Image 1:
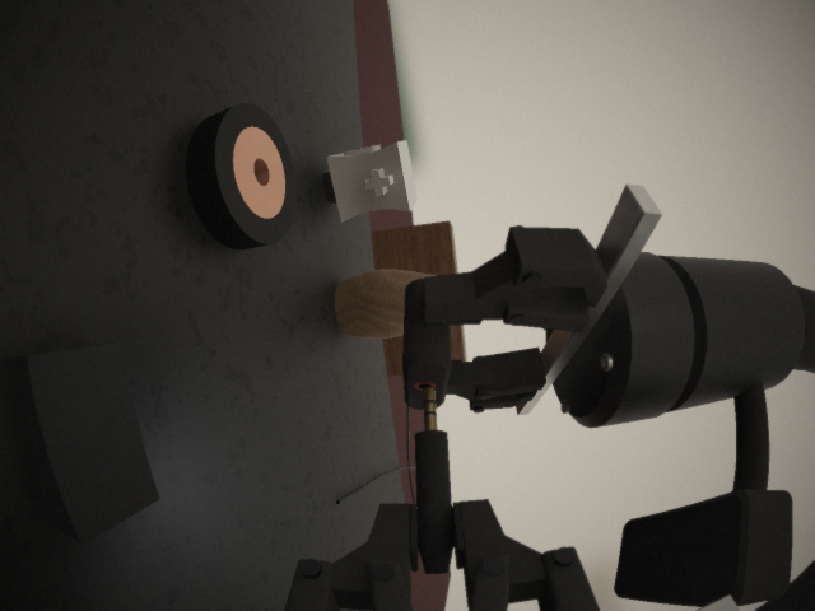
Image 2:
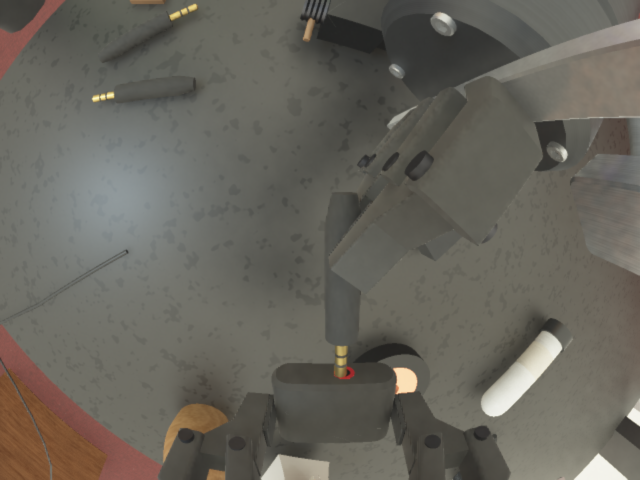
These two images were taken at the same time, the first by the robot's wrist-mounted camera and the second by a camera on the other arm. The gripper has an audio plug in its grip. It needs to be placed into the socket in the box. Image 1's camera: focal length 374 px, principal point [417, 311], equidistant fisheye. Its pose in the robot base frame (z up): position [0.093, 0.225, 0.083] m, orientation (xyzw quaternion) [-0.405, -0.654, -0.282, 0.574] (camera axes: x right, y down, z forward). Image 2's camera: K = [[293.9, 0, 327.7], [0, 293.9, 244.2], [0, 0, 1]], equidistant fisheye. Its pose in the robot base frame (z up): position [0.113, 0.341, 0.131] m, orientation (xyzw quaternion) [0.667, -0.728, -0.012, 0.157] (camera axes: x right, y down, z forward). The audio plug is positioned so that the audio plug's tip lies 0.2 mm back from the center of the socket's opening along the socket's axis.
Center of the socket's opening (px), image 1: [424, 386]
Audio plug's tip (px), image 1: [429, 388]
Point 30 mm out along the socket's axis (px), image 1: [424, 490]
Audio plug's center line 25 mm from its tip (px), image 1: [432, 473]
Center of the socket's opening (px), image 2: [344, 372]
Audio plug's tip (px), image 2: [340, 374]
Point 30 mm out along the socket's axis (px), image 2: [346, 279]
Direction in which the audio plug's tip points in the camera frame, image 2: [0.00, 0.96, 0.29]
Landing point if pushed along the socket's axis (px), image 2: [340, 375]
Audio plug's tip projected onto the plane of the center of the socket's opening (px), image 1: [428, 387]
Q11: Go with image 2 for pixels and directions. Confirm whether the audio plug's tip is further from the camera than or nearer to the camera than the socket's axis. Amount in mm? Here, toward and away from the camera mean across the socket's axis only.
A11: 1.3 mm nearer
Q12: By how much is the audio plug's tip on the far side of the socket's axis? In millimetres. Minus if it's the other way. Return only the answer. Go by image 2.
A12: -1.3
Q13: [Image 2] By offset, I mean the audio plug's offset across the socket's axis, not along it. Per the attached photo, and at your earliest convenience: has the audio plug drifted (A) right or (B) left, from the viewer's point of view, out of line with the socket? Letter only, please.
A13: B
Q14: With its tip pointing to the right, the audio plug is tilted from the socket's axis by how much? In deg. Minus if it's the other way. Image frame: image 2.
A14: -0.2
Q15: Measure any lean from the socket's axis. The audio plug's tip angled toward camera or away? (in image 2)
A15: away
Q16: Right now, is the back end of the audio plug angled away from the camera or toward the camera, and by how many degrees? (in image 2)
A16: Toward the camera, 2.1 degrees
